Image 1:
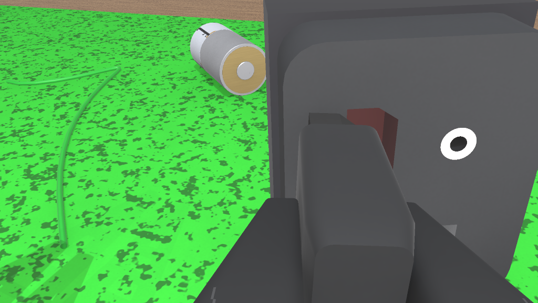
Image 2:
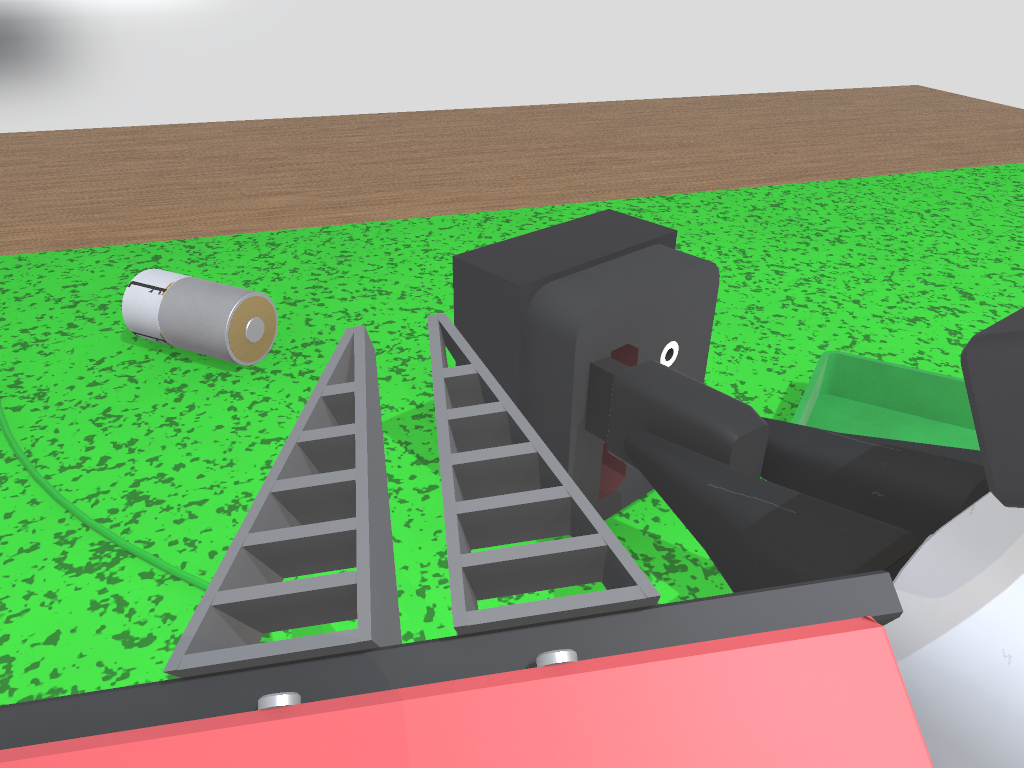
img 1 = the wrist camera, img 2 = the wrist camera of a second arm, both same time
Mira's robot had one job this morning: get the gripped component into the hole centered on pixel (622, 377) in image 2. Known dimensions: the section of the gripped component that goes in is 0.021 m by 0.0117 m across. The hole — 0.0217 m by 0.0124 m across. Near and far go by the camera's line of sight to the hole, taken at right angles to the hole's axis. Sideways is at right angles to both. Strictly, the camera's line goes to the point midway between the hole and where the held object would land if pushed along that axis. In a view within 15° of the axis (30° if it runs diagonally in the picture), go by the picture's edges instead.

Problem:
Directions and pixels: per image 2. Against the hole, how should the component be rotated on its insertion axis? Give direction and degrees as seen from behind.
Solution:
Anticlockwise 3°
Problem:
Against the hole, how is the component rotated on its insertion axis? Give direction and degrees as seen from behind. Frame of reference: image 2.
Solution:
Clockwise 3°
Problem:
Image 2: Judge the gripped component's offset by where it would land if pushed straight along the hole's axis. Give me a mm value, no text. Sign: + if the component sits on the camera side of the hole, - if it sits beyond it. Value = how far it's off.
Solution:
8.0
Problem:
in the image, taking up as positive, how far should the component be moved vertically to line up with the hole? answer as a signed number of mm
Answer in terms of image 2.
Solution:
+6.0 mm
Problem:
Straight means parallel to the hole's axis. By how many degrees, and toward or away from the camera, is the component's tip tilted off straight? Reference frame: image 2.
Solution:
5 degrees, away from the camera.
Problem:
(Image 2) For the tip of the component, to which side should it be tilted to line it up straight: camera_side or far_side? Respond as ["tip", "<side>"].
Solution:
["tip", "camera_side"]
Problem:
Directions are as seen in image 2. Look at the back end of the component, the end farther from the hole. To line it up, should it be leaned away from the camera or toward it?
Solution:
Away
